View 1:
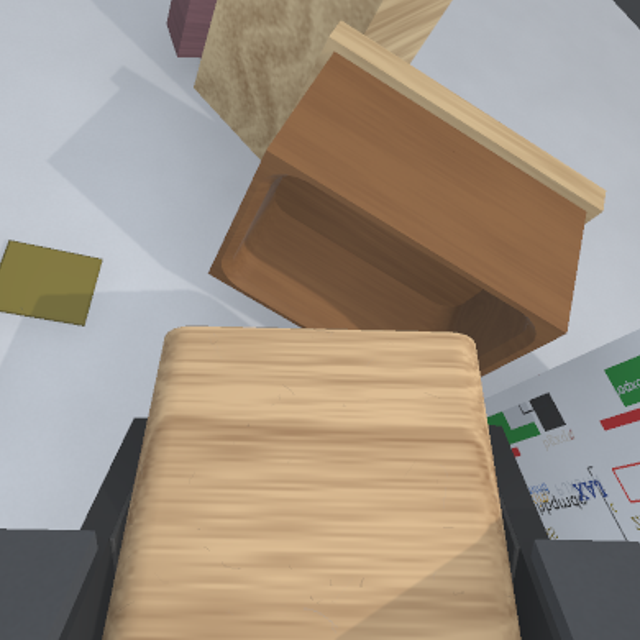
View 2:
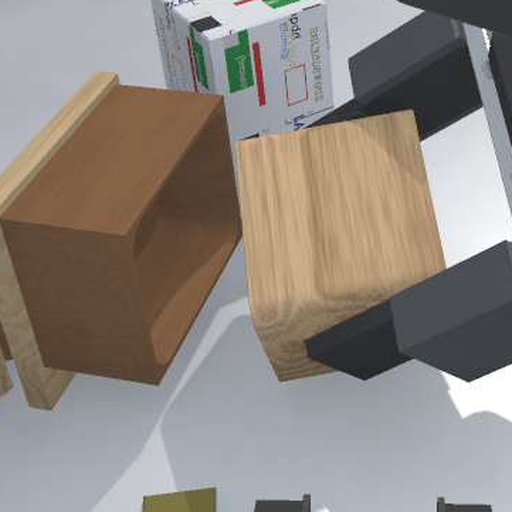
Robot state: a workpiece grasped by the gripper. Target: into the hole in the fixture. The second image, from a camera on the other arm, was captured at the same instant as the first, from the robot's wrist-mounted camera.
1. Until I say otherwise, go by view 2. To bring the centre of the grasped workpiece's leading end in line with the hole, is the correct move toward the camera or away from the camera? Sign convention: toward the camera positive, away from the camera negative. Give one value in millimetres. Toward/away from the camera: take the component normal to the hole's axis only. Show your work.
View 2: leading end at (258, 261), hole at (192, 235)
View 1: leading end at (319, 380), hole at (363, 299)
Let g be the gap along the axis, d the offset away from view 2's camera, and s the offset downward in view 2
s ≈ 5.0 mm
In view 2 it looks 18.9 mm out along the axis: 0.93 g + 0.38 d = 18.9
In view 1 it looks -1.7 mm across the axis (right is positive): 0.59 d - 0.81 s = -1.7
Solving: g = 18.7 mm, d = 4.0 mm
Answer: +4.0
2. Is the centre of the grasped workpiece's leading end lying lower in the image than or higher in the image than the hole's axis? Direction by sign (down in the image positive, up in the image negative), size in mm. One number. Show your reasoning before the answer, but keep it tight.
Leading end at (258, 261), hole at (192, 235)
Gap along the axis ≈ 18.8 mm
Pushed straight in, it lands at (194, 253)
Its miss has a component of 17.8 px down in the image
Scale that way ≈ 3.59 px/mm
Offset = 17.8 / 3.59 = 5.0 mm
Answer: +5.0
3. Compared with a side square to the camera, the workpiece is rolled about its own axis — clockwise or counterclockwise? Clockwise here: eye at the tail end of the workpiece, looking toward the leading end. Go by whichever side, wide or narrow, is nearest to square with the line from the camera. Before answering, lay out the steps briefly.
Across its leading end, its midline runs from (249, 176) to (267, 357)
Square to the camera, that would run from (239, 158) to (276, 365)
So it's rolled about 31° clockwise
Answer: Clockwise
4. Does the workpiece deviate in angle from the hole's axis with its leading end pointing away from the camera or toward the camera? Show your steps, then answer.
If it were straight, the workpiece would be seen about 72° from end-on
It's seen about 83° from end-on
Its tail end leans 83 - 72 = 11° away from the camera, so its leading end points toward the camera
Answer: Toward
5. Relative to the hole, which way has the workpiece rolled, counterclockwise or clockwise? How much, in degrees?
Counterclockwise, 22°
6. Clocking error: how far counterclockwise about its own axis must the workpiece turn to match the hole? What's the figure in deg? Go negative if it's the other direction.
-22
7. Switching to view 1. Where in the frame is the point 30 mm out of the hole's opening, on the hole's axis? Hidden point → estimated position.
(310, 421)
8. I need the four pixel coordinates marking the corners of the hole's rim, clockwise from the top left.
(277, 171), (539, 330), (425, 392), (223, 274)
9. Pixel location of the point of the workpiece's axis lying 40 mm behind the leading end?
(313, 601)
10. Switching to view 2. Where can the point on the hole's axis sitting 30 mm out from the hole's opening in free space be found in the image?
(295, 248)
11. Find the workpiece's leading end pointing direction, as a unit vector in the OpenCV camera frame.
[-0.98, 0.18, -0.01]
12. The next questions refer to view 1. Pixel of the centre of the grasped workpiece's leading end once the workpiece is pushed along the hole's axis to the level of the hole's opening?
(350, 309)
